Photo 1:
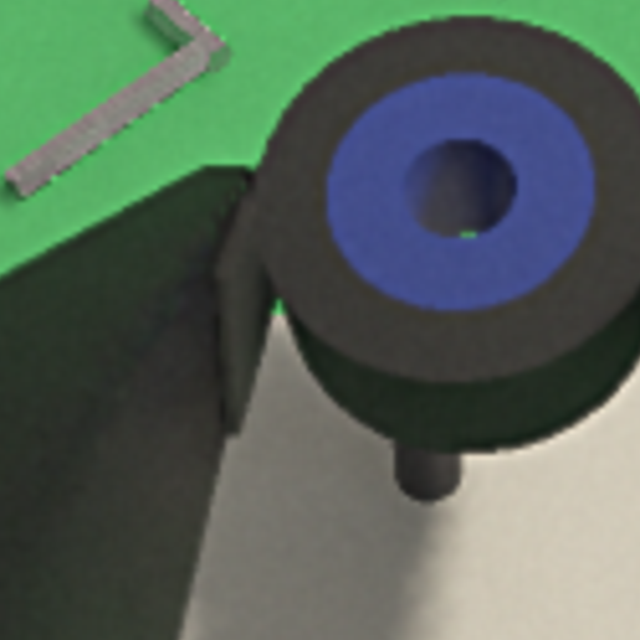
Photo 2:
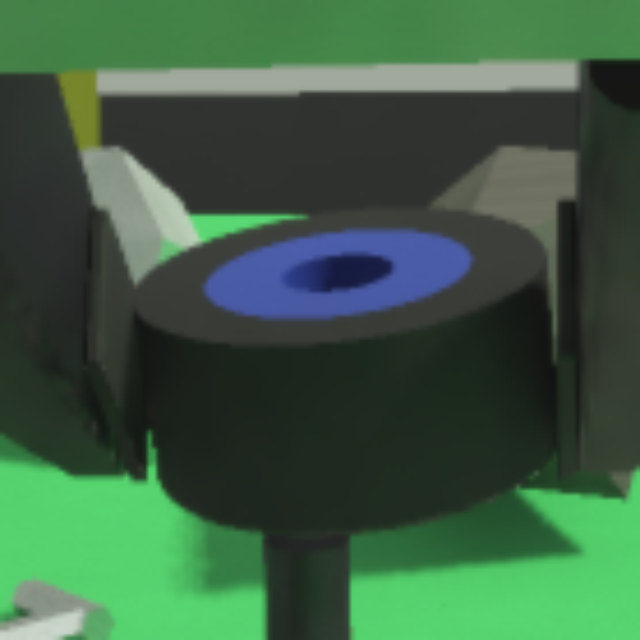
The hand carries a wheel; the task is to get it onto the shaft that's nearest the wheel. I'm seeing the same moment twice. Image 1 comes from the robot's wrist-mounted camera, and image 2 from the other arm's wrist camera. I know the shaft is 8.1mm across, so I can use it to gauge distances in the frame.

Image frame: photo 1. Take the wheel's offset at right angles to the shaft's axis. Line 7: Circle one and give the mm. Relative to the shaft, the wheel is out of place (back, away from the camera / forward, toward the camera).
Back, away from the camera, 3 mm
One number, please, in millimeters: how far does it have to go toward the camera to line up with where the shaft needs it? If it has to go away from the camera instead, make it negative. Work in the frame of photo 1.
+3 mm
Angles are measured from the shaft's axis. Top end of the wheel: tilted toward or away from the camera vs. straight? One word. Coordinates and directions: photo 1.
toward
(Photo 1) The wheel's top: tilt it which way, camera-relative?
Away from the camera.
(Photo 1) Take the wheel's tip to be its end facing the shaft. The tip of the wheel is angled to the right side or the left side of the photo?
It is angled to the right side.
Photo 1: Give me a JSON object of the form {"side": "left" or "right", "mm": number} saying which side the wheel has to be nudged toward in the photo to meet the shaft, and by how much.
{"side": "left", "mm": 5}
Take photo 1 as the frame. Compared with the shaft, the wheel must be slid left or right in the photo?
Left
